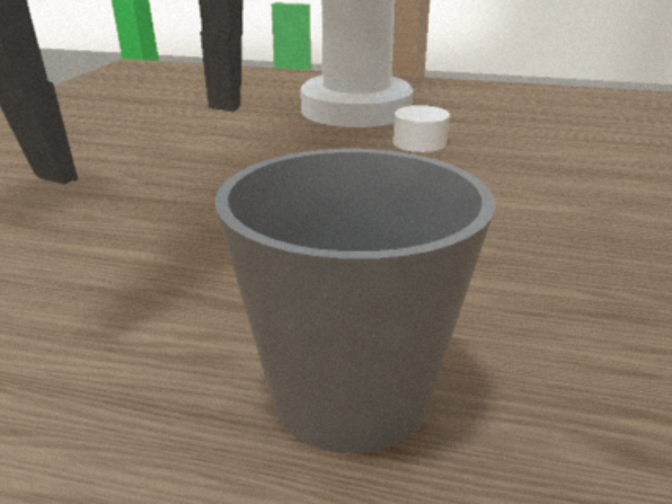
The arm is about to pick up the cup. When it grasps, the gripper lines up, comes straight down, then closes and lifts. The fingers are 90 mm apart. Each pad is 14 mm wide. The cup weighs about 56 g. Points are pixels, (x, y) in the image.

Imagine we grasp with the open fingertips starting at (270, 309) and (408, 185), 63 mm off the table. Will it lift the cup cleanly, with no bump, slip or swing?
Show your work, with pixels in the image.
Way in: clear.
The fingers overlap it by 13 mm from their tips.
Width at the pads: 77 mm
Once gripped, the pads press on it head-on.
Weight: about 56 g
Center of mass: (352, 315), 3 mm horizontally from the middle of where it's gripped
The pads can hold that.
Answer: Yes
